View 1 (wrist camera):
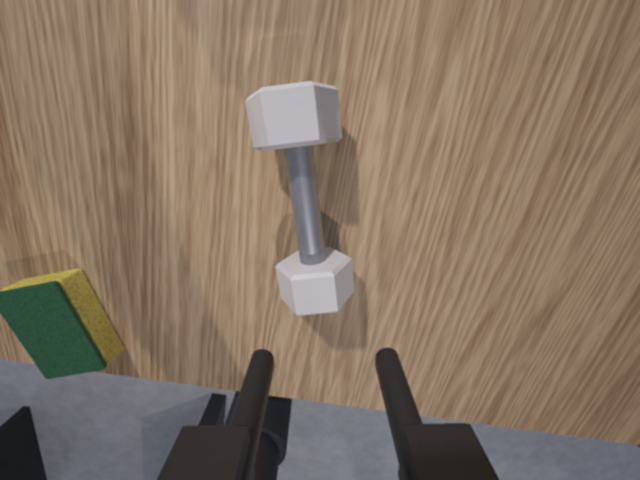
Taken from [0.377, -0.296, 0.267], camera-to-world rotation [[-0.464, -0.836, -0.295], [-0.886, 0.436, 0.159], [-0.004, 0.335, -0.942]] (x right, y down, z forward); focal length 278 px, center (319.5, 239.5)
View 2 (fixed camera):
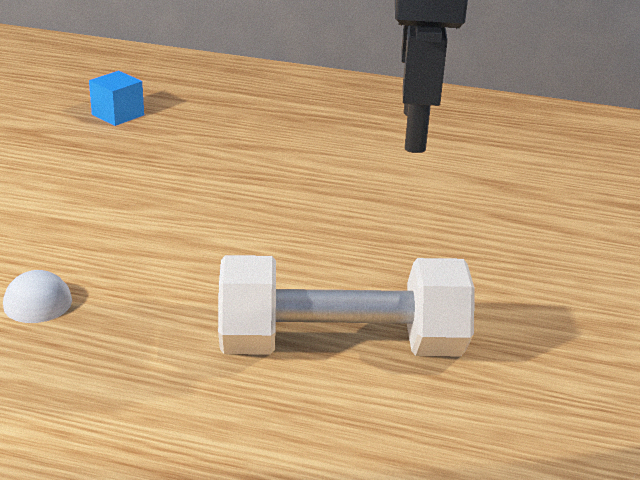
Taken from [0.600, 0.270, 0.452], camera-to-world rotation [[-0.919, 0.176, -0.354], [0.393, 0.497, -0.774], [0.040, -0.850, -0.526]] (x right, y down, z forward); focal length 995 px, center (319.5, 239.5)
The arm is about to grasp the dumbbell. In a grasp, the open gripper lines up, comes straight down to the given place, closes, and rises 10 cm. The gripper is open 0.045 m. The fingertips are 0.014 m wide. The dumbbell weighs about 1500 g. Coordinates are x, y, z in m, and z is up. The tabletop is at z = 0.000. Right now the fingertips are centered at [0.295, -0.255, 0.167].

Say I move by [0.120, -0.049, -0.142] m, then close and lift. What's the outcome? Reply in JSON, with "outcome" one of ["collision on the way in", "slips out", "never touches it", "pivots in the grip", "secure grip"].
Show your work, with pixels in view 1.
Open fingertips: [278, 91] and [336, 90]
Their height above the table: 0.025 m
Way in: a finger hits the dumbbell at [263, 92].
Answer: {"outcome": "collision on the way in"}

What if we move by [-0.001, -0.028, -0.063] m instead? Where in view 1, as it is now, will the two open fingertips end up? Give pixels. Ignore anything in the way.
[328, 273] and [397, 272]

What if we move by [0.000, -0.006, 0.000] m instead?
[286, 354] and [387, 353]
